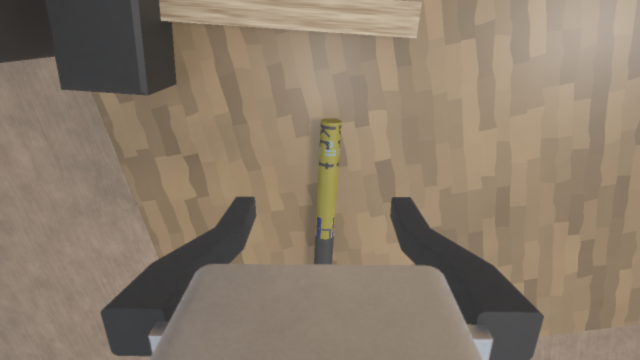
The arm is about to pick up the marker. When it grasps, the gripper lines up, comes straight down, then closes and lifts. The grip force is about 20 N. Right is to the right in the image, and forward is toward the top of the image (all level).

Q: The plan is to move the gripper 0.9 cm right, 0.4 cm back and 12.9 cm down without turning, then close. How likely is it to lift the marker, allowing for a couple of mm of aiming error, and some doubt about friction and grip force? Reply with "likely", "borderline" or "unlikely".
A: borderline

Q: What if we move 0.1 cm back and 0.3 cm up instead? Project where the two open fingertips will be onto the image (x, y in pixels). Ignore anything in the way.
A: (254, 212) and (391, 212)

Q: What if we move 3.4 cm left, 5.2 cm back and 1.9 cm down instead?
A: (207, 276) and (318, 277)
